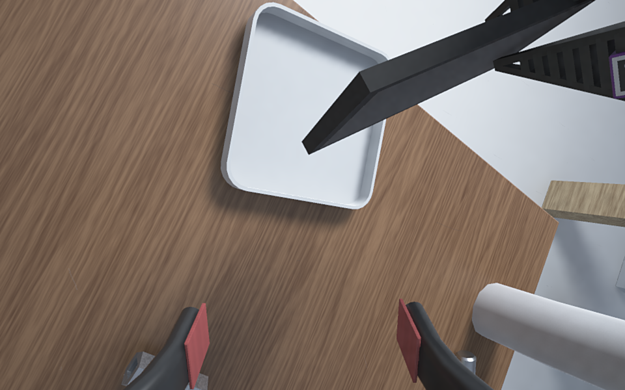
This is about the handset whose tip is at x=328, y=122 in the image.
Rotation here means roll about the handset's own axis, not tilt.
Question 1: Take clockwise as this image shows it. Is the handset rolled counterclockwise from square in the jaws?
Yes
